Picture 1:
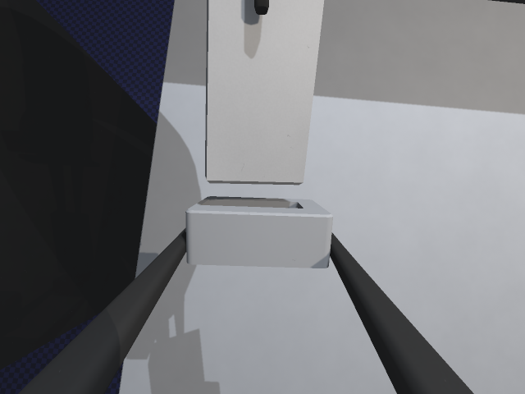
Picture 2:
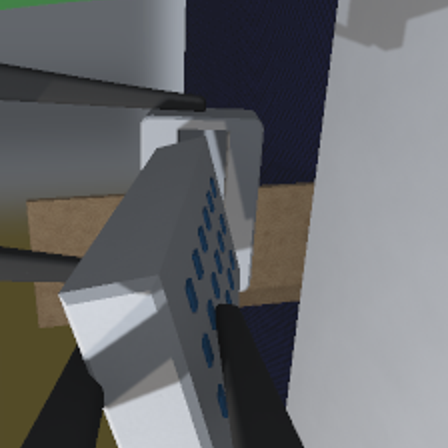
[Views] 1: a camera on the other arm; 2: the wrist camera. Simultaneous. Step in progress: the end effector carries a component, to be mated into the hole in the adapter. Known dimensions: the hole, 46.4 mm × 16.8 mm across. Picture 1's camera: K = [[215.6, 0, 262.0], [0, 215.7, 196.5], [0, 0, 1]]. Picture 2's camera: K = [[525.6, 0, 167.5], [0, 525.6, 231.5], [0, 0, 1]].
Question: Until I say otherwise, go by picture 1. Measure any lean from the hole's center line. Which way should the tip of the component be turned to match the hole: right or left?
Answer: Right

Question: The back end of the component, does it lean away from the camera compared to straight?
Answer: No

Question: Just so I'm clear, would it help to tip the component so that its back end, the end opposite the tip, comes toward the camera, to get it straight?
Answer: No

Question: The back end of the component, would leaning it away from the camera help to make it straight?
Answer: Yes
